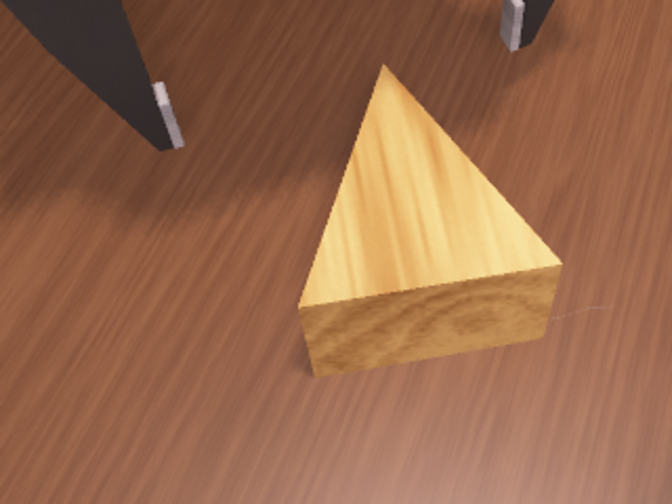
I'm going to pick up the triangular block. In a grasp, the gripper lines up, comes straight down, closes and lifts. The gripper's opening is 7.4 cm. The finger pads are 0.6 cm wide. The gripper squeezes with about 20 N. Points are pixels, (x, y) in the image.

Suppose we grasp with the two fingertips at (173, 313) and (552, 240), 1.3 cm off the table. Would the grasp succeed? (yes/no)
yes
